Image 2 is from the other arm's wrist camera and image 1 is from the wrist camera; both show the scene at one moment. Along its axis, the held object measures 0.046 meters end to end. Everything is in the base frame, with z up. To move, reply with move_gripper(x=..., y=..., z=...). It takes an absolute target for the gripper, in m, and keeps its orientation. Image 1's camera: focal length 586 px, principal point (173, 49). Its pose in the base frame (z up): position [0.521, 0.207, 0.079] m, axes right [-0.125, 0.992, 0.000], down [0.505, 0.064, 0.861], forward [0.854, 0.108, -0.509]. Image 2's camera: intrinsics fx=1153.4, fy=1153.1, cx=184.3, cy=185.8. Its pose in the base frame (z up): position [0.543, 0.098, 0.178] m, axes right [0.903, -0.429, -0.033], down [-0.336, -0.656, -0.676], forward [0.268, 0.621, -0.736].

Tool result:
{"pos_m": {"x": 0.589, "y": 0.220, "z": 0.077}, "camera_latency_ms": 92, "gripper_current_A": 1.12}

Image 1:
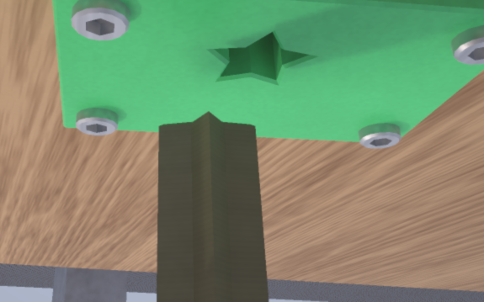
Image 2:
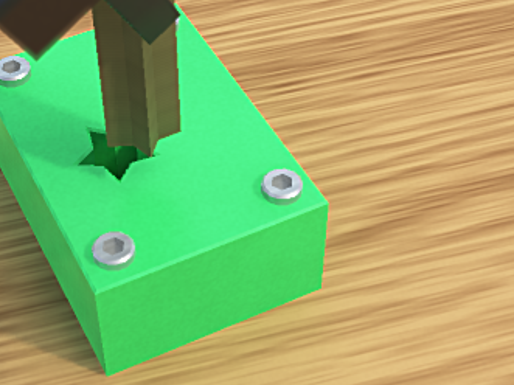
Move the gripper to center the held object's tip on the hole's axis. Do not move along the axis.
move_gripper(x=0.587, y=0.227, z=0.077)
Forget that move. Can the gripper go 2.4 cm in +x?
move_gripper(x=0.613, y=0.220, z=0.077)
